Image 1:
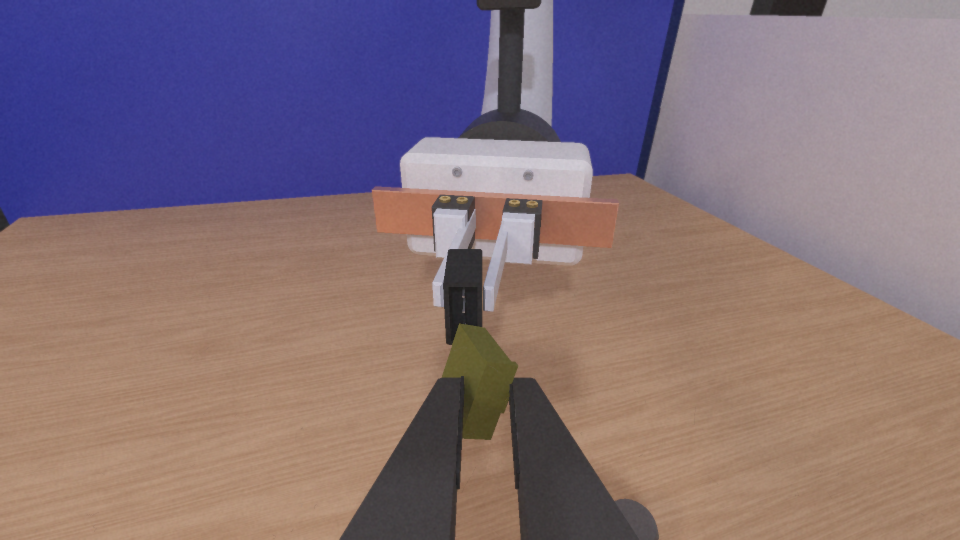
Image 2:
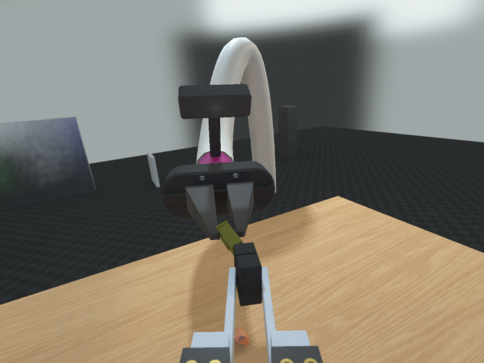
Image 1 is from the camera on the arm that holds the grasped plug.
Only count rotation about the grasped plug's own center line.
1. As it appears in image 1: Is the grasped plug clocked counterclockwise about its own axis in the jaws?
no

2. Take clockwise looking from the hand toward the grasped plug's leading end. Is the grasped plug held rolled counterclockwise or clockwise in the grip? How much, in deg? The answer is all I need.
clockwise, 19 degrees

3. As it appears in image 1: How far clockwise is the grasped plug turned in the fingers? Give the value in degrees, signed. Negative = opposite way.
19
